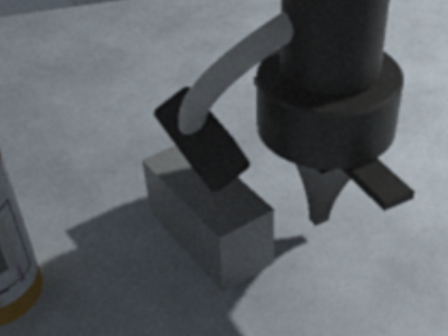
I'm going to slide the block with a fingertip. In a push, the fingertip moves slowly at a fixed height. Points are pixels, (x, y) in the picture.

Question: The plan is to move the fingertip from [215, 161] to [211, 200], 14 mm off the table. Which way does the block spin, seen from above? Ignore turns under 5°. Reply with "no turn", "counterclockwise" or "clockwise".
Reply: counterclockwise
